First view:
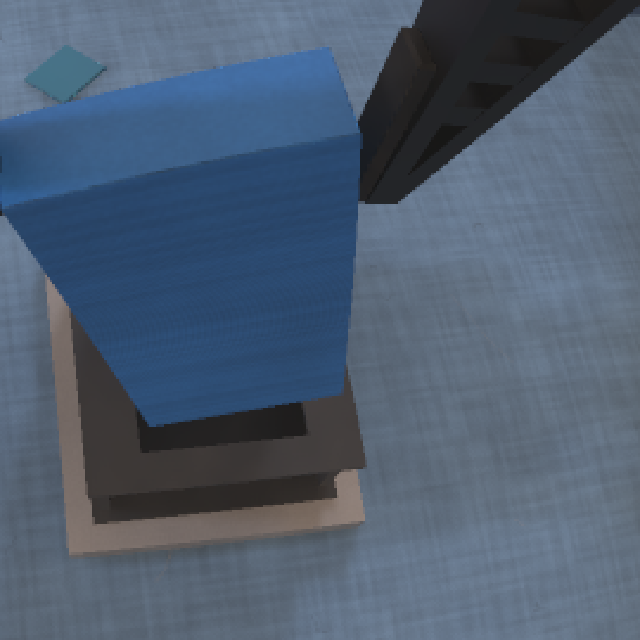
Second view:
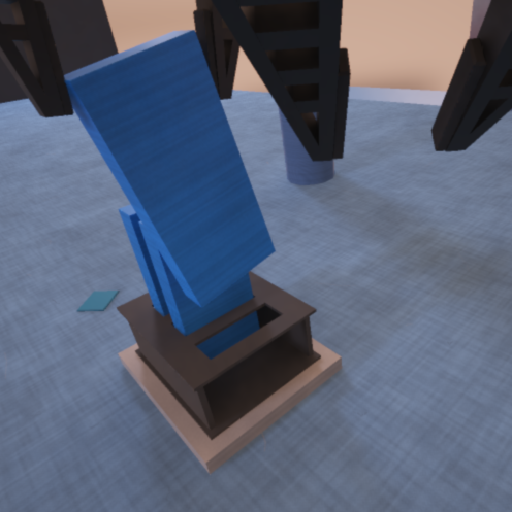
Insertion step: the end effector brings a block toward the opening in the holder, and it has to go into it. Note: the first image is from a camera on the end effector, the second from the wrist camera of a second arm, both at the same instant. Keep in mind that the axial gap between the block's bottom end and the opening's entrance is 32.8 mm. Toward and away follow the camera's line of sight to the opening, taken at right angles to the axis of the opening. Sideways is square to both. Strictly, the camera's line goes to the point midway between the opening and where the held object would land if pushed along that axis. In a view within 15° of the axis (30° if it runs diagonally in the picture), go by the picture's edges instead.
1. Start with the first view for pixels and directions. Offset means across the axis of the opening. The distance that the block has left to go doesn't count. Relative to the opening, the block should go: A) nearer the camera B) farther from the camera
B

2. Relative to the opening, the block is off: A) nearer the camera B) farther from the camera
A

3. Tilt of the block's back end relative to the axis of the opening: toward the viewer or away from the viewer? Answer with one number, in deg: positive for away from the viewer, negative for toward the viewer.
-5

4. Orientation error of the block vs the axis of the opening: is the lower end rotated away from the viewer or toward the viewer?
away

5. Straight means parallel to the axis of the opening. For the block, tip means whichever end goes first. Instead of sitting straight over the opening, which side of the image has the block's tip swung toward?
Right

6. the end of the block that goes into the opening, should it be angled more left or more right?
left
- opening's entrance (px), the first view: [222, 415]
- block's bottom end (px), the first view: [241, 381]
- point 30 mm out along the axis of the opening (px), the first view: [235, 367]
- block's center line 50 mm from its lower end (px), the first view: [211, 268]
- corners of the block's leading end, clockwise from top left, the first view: [143, 369], [330, 335], [342, 394], [150, 427]
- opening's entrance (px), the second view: [240, 328]
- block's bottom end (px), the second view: [231, 272]
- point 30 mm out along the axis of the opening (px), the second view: [227, 275]
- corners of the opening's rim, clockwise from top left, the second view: [193, 344], [265, 302], [283, 314], [210, 359]
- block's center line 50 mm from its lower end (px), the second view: [180, 165]
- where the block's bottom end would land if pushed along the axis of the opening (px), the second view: [245, 332]
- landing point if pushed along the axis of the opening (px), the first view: [224, 431]

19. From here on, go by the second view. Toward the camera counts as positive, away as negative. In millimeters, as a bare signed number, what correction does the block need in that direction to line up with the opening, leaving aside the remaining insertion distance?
-3.6
